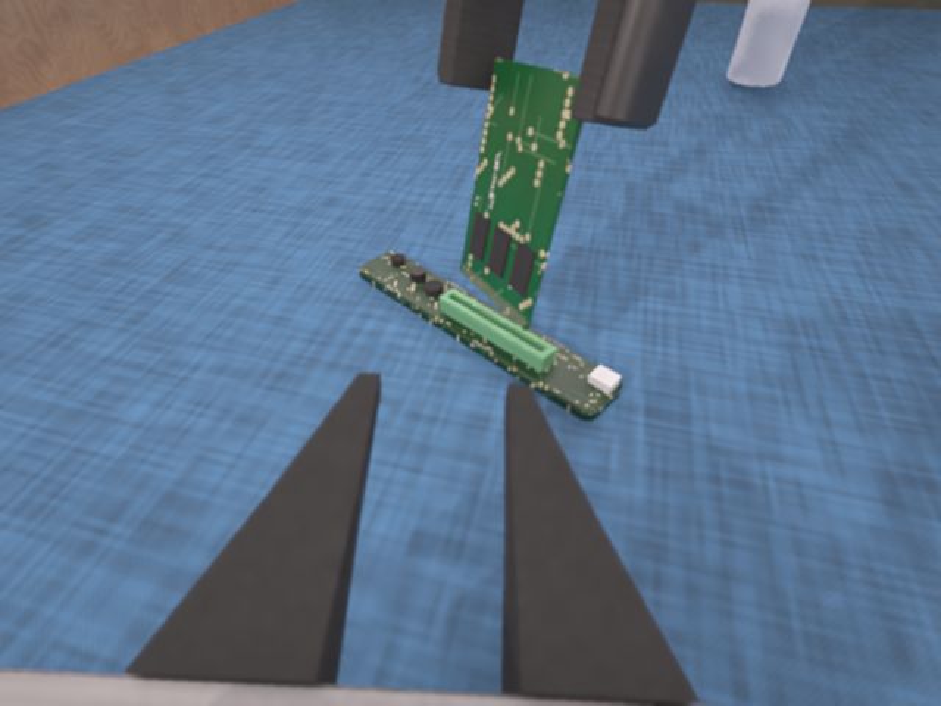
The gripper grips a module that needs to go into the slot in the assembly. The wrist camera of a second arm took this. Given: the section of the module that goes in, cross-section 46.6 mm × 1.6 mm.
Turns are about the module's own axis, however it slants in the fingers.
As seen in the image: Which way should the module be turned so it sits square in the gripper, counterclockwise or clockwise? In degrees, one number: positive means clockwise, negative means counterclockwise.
-14
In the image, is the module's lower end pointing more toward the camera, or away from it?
Away
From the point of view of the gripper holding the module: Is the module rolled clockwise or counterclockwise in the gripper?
Clockwise
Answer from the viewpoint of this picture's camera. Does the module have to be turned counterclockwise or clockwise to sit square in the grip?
Counterclockwise
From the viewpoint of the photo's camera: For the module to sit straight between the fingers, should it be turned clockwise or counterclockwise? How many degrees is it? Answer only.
Counterclockwise, 14 degrees
